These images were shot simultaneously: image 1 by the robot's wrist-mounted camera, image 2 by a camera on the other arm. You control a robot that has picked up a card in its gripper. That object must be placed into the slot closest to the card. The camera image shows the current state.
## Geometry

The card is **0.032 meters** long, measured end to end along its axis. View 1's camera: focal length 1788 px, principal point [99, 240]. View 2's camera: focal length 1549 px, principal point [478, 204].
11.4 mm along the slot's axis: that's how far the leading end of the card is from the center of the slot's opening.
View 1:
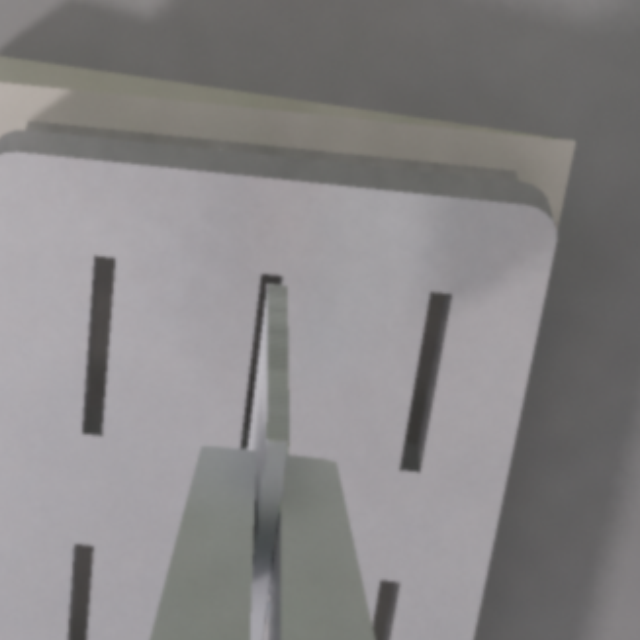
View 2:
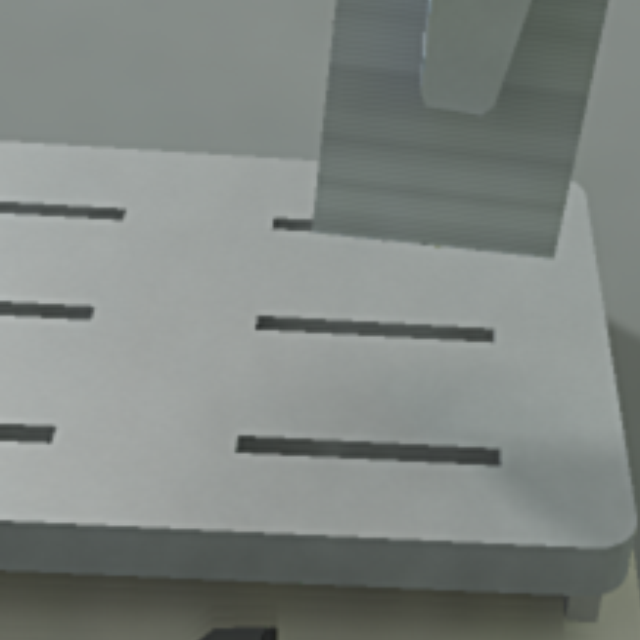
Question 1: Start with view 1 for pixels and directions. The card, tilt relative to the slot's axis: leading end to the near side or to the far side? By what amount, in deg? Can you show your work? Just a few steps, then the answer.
Leading end at [265, 382]
30 mm back along its center line: [264, 539]
If it were straight, that would be at [256, 554]
The difference has a component of 14.8 px to the near side
At about 8.59 px/mm, that's 14.8 / 8.59 = 1.7 mm
Its rear end leans asin(1.7 / 30) = 3° that way, so its leading end points to the far side
=> Far side, 3°
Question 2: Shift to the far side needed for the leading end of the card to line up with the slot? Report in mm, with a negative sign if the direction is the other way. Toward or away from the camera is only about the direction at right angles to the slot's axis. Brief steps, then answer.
View 1: leading end at [265, 382], slot at [260, 366]
View 2: leading end at [433, 241], slot at [376, 329]
Let g be the gap along the axis, d the offset away from view 1's camera, and s the offset to the right in view 1
s ≈ 0.6 mm
In view 1 it looks 1.7 mm out along the axis: 0.53 g + 0.85 d = 1.7
In view 2 it looks 9.0 mm out along the axis: 0.8 g - 0.04 d - 0.59 s = 9.0
Solving: g = 11.4 mm, d = -5.1 mm
=> +5.1
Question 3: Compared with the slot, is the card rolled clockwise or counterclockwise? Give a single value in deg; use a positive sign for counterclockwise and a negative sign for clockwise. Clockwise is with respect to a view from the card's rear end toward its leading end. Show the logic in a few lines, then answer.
Across its leading end, its midline runs from [255, 381] to [275, 383]
Matched to the slot, that would run from [255, 381] to [275, 383]
So it's rolled about 0°
=> 0
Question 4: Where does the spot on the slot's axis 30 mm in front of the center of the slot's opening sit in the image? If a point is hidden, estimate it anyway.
[251, 523]
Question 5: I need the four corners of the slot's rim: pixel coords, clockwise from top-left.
[261, 273], [283, 275], [260, 454], [239, 451]
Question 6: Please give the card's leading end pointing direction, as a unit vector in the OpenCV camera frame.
[0.09, -0.42, 0.90]
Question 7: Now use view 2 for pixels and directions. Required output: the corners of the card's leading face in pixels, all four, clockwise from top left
[312, 222], [552, 248], [554, 260], [311, 233]
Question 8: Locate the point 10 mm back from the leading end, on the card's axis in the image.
[447, 155]
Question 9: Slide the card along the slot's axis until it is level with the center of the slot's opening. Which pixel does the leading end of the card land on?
[425, 333]
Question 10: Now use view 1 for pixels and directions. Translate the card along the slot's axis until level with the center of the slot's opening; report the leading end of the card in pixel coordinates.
[268, 329]
